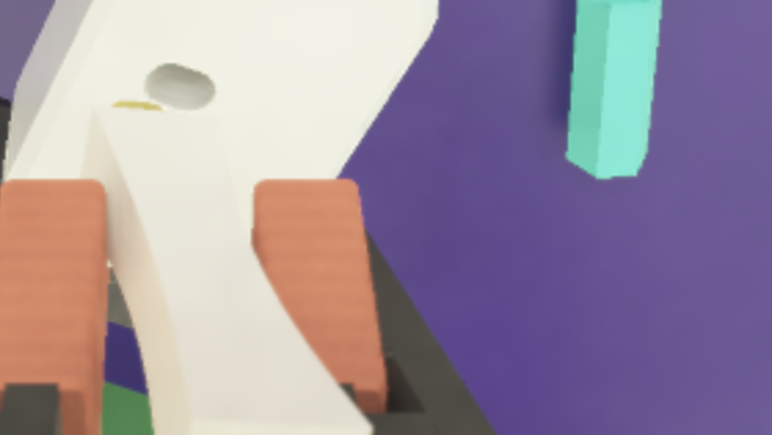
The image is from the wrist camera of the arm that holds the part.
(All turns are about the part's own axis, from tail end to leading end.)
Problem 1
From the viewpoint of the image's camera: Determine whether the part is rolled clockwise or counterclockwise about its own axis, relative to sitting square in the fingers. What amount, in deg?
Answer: 11 degrees clockwise
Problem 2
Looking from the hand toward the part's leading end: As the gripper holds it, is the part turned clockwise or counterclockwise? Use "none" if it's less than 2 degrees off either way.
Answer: clockwise
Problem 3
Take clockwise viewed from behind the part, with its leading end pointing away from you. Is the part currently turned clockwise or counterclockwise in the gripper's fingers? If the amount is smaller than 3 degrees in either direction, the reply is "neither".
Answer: clockwise
